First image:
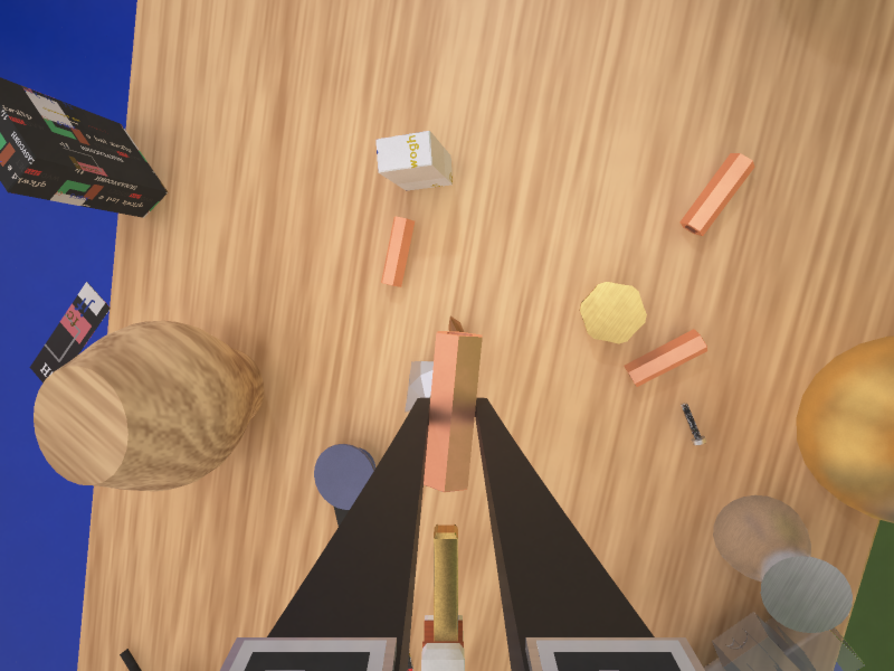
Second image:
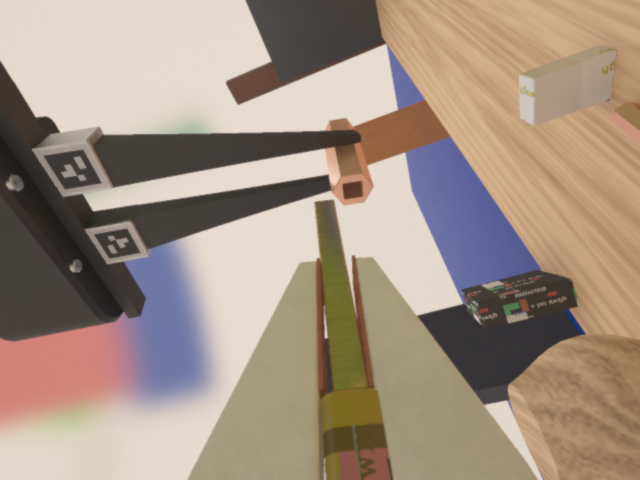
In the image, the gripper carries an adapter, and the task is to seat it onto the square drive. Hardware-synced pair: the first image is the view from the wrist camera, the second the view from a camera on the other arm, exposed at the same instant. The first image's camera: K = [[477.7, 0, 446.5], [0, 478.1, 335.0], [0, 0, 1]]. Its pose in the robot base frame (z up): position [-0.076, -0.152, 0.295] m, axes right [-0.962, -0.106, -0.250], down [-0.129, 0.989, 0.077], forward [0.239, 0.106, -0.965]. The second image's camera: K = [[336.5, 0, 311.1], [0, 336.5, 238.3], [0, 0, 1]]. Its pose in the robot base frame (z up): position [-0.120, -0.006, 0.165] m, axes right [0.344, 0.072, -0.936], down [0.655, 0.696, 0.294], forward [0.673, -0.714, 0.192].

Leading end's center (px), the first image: (445, 482)
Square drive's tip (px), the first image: (445, 528)
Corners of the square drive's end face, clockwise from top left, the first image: (436, 523), (455, 523), (456, 533), (435, 533)
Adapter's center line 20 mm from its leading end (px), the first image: (452, 413)
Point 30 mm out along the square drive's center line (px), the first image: (445, 416)
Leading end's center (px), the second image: (352, 190)
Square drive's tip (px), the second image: (324, 207)
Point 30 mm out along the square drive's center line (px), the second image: (318, 164)
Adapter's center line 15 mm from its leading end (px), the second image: (347, 166)
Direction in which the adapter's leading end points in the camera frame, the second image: [0.05, 0.69, -0.73]
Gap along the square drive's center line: 8 mm
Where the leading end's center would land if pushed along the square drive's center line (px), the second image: (356, 203)
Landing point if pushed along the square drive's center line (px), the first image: (445, 510)
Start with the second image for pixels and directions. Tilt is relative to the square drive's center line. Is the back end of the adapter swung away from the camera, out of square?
No
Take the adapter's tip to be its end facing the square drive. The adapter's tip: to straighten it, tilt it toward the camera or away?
Toward, by 5°.
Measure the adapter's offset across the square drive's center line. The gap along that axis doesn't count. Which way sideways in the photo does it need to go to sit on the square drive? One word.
left
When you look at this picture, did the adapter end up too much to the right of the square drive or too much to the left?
right
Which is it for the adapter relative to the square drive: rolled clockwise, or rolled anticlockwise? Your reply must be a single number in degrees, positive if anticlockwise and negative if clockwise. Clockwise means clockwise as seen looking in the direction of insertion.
-3
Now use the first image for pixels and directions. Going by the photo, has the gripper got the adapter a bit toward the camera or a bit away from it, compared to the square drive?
A bit away from the camera, 10 mm.
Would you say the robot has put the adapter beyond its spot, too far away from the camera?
Yes
